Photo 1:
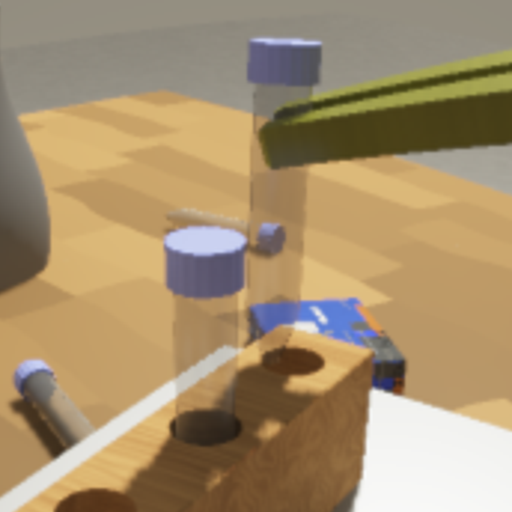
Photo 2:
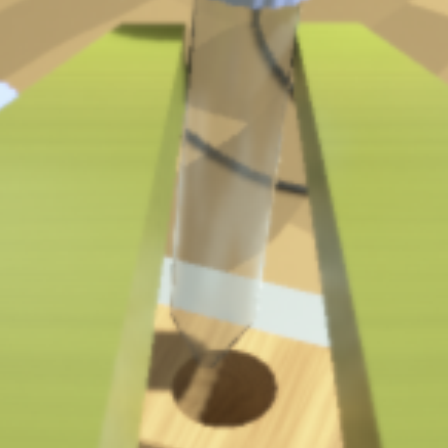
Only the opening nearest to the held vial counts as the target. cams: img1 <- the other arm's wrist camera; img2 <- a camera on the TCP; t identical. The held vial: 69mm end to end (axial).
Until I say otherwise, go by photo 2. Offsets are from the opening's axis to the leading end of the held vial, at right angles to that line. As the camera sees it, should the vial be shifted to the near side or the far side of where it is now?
the near side
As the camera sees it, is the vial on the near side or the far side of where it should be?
the far side
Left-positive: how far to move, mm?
-2.3 mm
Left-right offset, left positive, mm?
2.3 mm
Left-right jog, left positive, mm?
-2.3 mm
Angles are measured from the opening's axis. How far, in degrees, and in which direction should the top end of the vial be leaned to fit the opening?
5.7° to the left
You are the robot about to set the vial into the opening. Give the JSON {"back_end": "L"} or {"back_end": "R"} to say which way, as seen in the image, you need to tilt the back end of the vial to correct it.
{"back_end": "L"}
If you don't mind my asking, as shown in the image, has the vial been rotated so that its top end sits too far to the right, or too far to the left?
Its top end sits 5.7° too far to the right.
